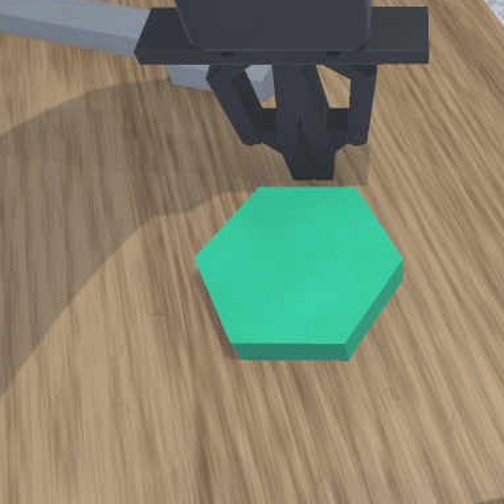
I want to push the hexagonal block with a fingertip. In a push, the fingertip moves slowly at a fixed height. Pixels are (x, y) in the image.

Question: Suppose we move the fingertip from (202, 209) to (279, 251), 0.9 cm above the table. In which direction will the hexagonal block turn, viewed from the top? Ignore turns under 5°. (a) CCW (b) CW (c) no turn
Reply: c
